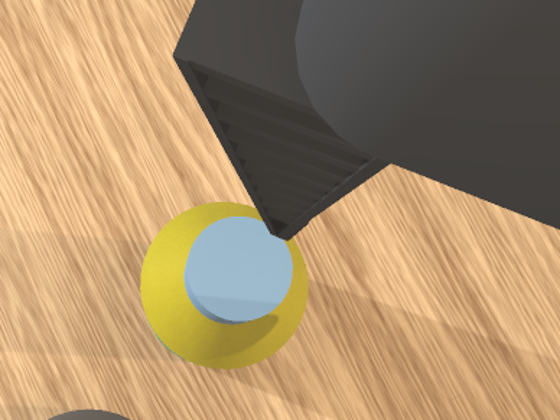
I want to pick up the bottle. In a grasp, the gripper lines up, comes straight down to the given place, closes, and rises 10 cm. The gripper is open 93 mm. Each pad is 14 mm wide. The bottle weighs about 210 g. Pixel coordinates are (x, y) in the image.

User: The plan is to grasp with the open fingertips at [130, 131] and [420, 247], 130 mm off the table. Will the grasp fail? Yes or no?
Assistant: Yes
